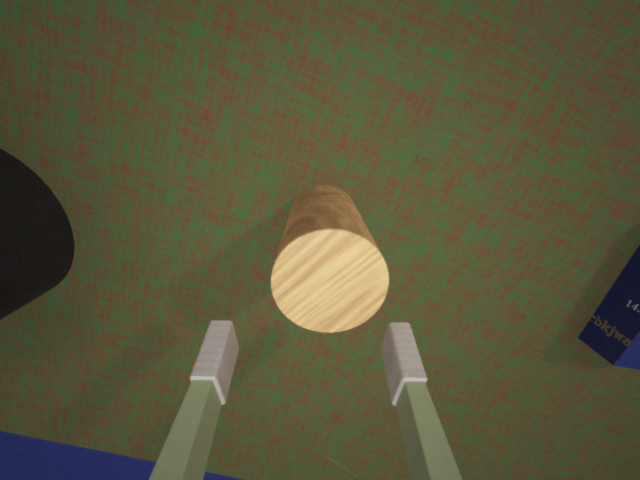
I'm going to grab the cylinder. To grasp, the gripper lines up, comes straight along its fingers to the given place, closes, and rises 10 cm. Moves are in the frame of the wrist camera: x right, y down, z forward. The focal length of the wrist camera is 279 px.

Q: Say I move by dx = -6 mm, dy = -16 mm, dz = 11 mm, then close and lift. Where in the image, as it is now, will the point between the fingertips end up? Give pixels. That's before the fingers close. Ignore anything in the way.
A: (297, 285)

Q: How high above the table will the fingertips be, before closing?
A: 33 mm

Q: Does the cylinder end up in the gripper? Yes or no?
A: No

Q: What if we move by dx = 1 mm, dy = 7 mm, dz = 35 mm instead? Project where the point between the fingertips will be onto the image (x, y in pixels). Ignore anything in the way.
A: (315, 326)

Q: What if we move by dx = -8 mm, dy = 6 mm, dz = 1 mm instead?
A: (289, 350)
